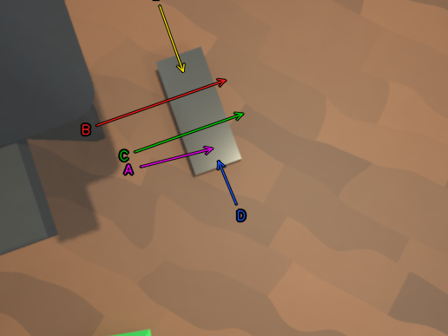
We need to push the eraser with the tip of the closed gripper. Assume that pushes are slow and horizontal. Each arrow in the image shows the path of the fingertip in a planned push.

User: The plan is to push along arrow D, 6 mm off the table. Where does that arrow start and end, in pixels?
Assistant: From (236, 204) to (218, 161)

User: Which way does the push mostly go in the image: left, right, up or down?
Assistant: up

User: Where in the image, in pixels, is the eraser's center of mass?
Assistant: (199, 113)

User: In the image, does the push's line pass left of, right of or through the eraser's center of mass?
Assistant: Through it

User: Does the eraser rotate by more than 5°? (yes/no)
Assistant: no
